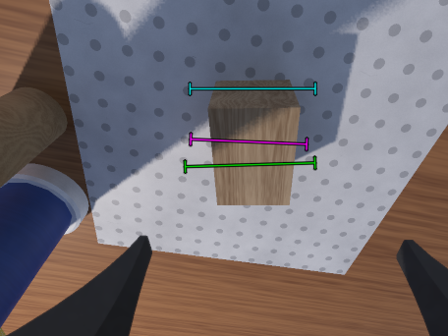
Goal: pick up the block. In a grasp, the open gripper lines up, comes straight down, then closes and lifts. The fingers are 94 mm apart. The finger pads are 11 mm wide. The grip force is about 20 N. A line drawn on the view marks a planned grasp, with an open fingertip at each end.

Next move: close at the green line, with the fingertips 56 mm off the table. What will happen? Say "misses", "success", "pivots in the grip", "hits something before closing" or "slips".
misses
